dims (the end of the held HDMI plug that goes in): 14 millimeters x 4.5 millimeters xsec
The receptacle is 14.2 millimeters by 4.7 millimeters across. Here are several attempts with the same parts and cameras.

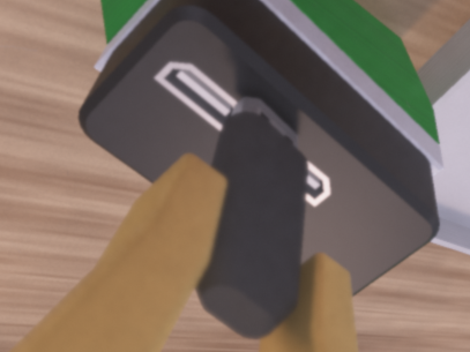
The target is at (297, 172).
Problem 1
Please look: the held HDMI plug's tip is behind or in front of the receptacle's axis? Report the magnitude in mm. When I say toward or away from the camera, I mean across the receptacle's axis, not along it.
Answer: 11.2 mm in front

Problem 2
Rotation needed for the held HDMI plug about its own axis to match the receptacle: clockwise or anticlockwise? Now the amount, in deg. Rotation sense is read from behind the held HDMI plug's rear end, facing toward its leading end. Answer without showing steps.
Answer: 4° anticlockwise

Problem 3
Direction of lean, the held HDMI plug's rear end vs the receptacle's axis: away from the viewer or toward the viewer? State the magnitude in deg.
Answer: 0°

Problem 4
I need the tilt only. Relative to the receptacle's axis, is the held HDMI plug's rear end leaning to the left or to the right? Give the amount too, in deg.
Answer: 0°
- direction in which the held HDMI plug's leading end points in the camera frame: [-0.05, -0.65, 0.76]

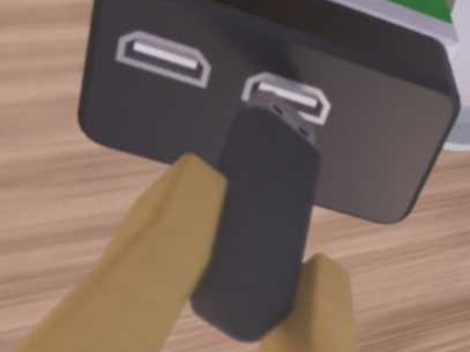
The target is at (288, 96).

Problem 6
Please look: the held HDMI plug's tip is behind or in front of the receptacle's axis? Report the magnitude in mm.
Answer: 0.1 mm in front

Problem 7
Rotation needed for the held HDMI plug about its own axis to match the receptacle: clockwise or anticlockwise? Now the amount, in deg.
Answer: 26° anticlockwise

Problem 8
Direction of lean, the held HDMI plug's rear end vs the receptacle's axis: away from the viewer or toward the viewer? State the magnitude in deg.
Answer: 7° away

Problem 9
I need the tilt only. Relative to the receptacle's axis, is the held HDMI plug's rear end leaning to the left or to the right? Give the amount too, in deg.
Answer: 5° left
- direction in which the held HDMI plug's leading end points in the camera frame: [0.04, -0.69, 0.72]

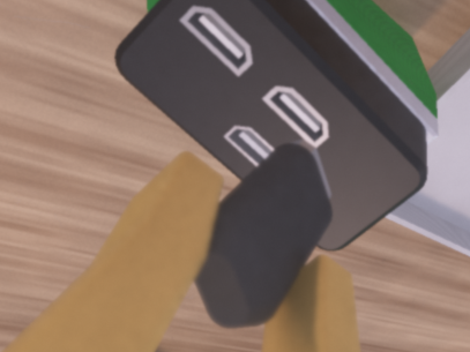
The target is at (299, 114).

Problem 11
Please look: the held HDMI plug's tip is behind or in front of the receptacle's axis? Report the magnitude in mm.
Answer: 2.3 mm in front

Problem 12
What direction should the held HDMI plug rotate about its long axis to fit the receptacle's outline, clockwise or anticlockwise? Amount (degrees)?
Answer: 25° anticlockwise

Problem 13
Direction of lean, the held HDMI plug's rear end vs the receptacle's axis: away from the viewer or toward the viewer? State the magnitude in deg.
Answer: 7° toward

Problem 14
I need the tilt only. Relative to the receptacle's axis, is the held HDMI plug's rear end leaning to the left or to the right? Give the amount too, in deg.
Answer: 10° left
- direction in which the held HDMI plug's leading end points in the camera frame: [0.15, -0.41, 0.90]

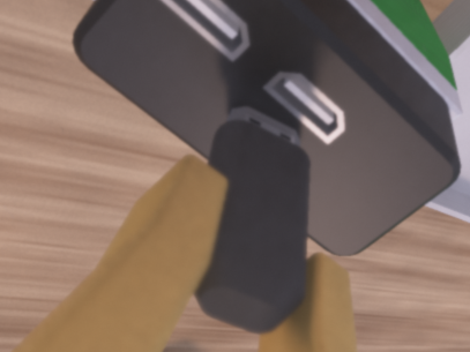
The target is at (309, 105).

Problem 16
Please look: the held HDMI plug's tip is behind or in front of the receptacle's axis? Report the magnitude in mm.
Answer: 5.7 mm behind

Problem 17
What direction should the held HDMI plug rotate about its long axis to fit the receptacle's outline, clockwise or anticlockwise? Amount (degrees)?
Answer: 15° clockwise

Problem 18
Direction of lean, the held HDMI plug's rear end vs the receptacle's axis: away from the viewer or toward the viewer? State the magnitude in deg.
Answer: 1° toward

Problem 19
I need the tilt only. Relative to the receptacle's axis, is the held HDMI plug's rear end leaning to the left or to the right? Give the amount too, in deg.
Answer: 1° right
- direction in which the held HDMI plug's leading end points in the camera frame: [-0.07, -0.63, 0.77]

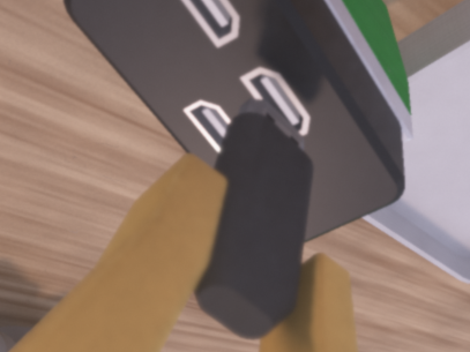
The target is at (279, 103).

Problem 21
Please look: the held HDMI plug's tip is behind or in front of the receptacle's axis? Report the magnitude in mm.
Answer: 0.1 mm behind

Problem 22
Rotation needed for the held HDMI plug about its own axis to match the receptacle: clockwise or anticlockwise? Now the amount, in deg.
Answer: 11° clockwise

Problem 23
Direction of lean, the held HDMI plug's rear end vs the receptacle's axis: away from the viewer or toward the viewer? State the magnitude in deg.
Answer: 0°

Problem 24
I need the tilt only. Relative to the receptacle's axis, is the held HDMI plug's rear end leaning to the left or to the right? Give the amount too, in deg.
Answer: 1° left
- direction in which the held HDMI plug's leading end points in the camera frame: [-0.01, -0.64, 0.76]

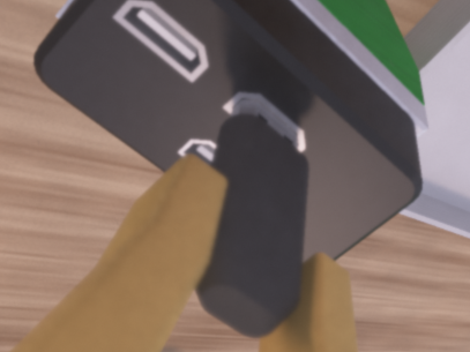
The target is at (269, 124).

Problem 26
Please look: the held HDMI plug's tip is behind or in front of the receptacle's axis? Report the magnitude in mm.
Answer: 0.0 mm

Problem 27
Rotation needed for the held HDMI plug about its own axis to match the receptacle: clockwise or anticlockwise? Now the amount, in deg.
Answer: 0°

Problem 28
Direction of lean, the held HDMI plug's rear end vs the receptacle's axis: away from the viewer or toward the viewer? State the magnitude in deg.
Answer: 0°

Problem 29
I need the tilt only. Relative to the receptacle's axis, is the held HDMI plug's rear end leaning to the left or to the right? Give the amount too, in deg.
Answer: 0°
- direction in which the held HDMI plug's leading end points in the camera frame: [-0.05, -0.64, 0.77]

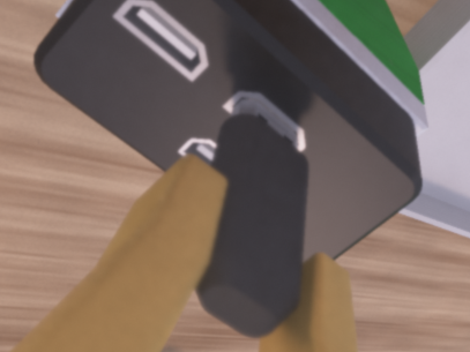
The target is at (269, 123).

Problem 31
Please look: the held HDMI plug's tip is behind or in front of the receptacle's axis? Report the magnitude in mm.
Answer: 0.1 mm behind

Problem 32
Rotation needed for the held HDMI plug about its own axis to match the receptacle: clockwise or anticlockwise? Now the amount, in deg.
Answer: 0°

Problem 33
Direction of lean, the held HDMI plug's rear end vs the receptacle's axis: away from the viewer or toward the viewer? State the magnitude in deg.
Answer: 0°

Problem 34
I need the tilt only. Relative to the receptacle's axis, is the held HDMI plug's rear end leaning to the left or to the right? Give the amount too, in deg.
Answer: 0°
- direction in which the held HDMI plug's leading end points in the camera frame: [-0.05, -0.64, 0.77]

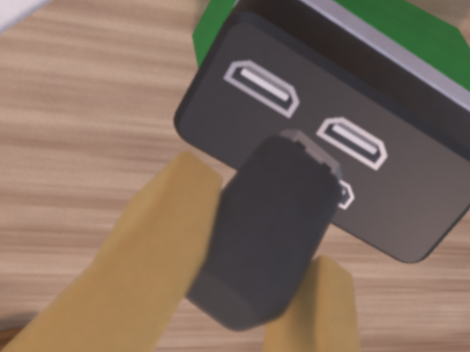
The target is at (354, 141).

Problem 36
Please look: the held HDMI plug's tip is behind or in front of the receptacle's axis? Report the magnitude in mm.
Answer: 9.3 mm in front

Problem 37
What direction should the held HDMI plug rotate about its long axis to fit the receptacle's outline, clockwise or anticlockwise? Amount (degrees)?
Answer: 6° anticlockwise

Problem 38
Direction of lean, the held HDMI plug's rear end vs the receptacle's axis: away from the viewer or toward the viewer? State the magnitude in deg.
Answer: 3° toward

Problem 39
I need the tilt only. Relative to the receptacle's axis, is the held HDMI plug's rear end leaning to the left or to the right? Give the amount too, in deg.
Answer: 8° left
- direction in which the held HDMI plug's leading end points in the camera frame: [0.16, -0.51, 0.85]
